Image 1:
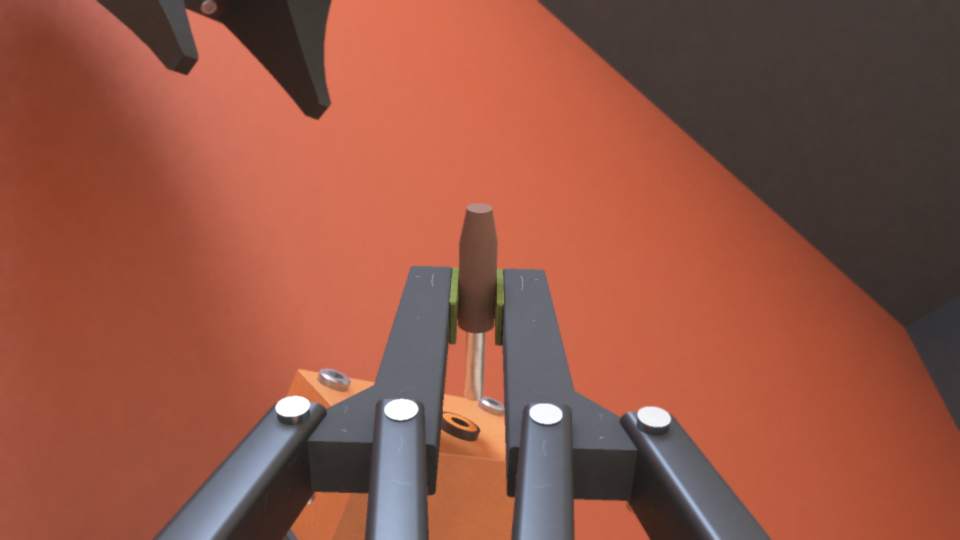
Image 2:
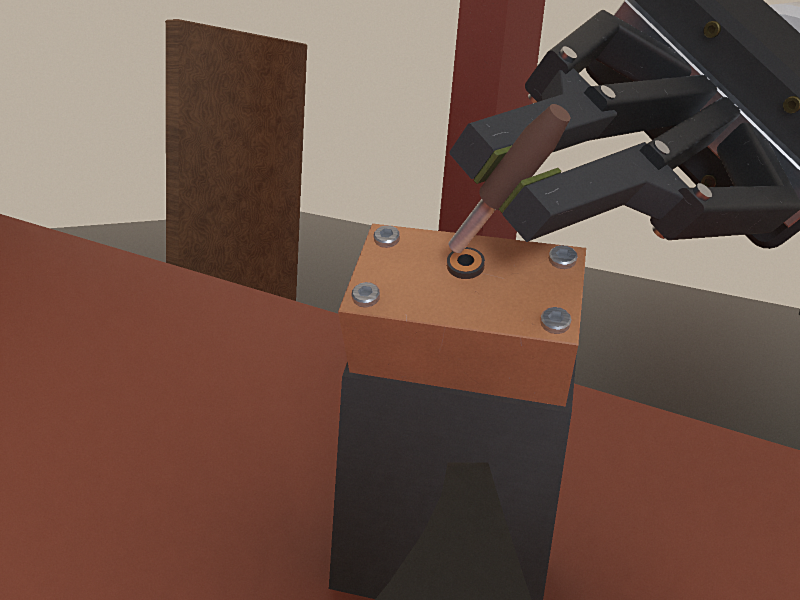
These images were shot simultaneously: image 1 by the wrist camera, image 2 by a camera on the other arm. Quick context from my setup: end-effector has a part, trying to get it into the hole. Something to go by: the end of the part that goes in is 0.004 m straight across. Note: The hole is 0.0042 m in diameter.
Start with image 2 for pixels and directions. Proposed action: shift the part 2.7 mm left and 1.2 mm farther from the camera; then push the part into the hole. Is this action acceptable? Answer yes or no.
No. That move goes the wrong way. Tilt the part's tail end 29 degrees left, pivoting on its leading end. Shift the part 2.7 mm right and 1.2 mm farther from the camera. Then guide it straight in.
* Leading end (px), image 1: (474, 397)
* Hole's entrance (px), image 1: (459, 422)
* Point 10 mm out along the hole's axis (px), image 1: (478, 378)
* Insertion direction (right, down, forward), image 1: [-0.39, 0.92, 0.10]
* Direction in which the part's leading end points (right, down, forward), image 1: [-0.03, 0.89, 0.45]
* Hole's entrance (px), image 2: (465, 260)
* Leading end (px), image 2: (454, 248)
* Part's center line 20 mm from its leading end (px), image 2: (498, 191)
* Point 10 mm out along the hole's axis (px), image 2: (466, 229)
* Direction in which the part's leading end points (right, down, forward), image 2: [-0.43, 0.57, 0.71]
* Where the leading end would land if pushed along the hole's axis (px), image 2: (454, 263)
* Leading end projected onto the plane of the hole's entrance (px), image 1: (464, 419)

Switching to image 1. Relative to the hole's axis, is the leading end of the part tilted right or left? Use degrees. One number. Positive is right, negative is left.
18
